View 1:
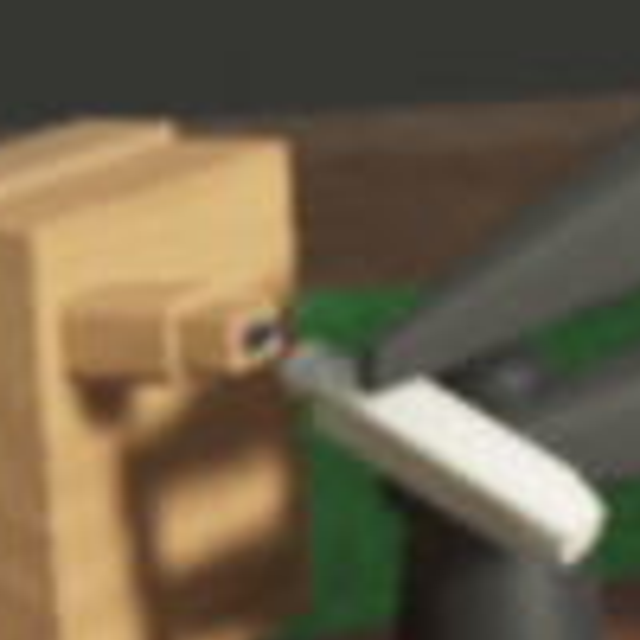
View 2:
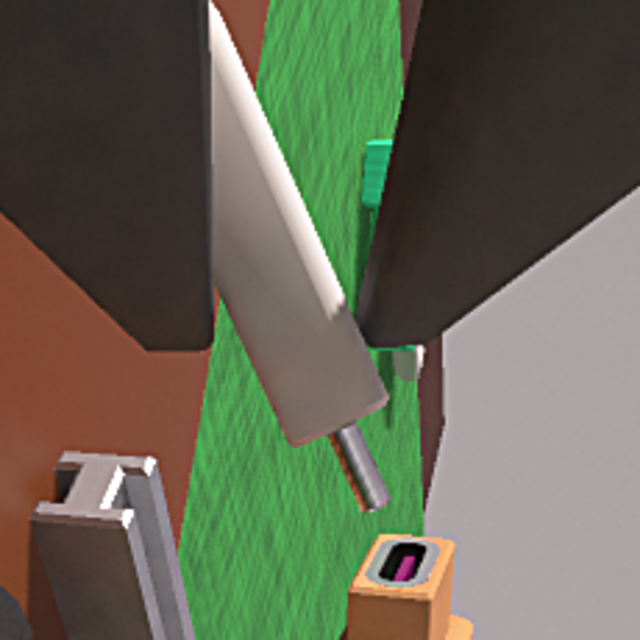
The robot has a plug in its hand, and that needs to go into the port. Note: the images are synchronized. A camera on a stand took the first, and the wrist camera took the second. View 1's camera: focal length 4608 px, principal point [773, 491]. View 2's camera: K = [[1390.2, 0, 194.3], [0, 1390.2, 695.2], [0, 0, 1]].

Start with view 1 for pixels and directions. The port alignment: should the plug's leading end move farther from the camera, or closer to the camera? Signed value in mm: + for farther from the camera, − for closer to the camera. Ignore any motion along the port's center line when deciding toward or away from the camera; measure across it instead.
-0.5
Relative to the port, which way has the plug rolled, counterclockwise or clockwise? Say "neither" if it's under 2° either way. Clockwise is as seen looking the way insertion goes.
Counterclockwise
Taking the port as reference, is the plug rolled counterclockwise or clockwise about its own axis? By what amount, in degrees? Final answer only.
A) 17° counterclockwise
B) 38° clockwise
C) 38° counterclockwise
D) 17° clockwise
A
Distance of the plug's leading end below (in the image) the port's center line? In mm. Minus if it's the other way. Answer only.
2.5
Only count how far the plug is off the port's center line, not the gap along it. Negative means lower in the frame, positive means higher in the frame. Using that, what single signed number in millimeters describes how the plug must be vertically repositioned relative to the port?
+2.5 mm
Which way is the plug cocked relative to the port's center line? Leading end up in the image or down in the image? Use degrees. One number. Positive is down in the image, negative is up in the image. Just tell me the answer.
-28
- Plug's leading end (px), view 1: [293, 357]
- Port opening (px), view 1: [256, 336]
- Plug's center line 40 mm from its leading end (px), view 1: [558, 522]
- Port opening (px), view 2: [403, 561]
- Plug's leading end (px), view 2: [375, 503]
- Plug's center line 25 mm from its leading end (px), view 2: [241, 208]
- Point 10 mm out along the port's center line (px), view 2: [409, 443]
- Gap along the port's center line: 4.8 mm
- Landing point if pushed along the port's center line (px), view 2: [372, 558]
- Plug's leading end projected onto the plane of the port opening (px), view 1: [257, 356]
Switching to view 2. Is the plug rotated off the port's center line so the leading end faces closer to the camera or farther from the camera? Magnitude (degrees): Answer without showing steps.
Closer, 11°
